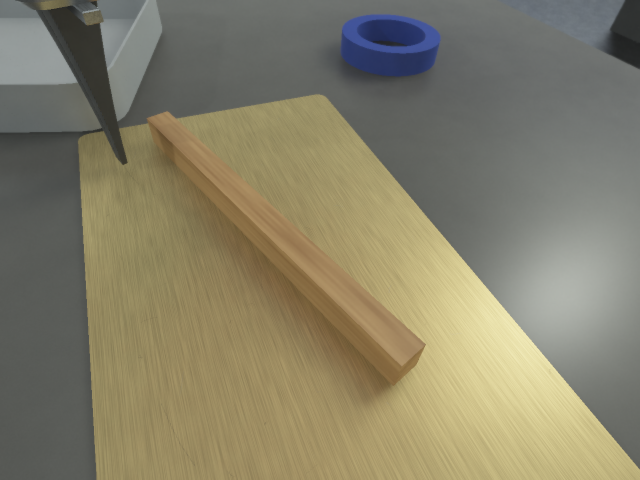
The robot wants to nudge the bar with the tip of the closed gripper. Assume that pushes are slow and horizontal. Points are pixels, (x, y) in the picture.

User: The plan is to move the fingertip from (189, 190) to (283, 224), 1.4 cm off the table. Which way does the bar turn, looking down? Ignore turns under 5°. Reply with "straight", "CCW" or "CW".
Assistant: straight
